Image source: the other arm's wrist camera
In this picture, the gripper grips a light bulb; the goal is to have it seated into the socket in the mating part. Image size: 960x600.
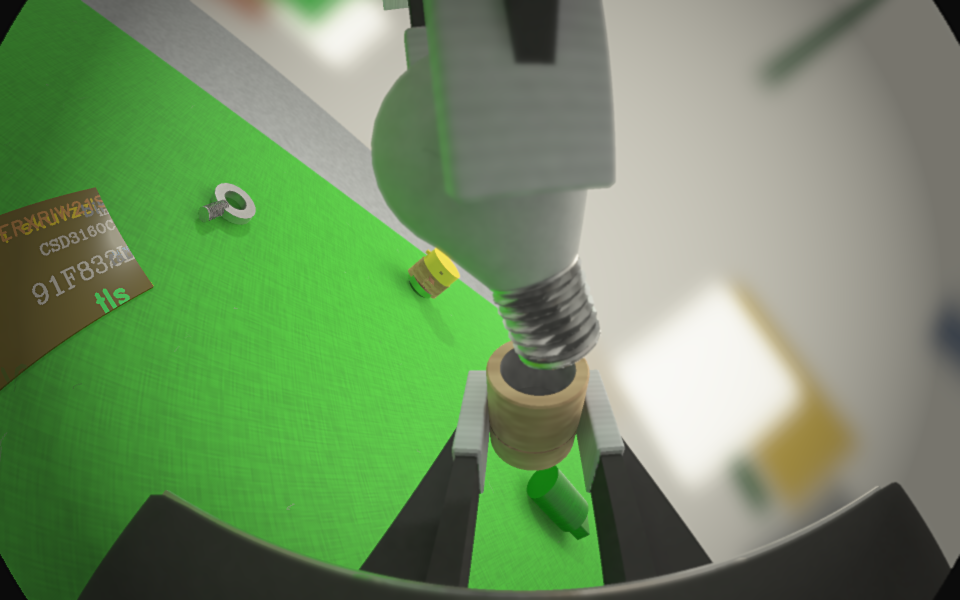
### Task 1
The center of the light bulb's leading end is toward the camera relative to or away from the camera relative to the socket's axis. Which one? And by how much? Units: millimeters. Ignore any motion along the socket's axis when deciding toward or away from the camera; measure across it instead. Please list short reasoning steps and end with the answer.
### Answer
Leading end at [559, 342], socket at [538, 367]
Gap along the axis ≈ 12.6 mm
Pushed straight in, it lands at [553, 395]
Its miss has a component of 26.9 px toward the camera
Scale that way ≈ 3.79 px/mm
Offset = 26.9 / 3.79 = 7.1 mm
So: Toward, 7.1 mm

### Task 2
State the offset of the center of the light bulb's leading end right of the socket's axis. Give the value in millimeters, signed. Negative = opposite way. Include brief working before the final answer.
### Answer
Leading end at [559, 342], socket at [538, 367]
Gap along the axis ≈ 12.6 mm
Pushed straight in, it lands at [553, 395]
Its miss has a component of 17.6 px right
Scale that way ≈ 5.26 px/mm
Offset = 17.6 / 5.26 = 3.3 mm
So: +3.3

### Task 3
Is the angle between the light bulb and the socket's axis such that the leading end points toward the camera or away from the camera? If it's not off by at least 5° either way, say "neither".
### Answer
neither
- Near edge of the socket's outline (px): [534, 395]
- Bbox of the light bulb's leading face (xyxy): [519, 317, 600, 371]
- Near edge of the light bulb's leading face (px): [557, 370]
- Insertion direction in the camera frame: [0.06, 0.84, 0.54]
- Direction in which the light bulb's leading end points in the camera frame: [0.39, 0.84, 0.38]
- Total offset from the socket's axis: 7.9 mm
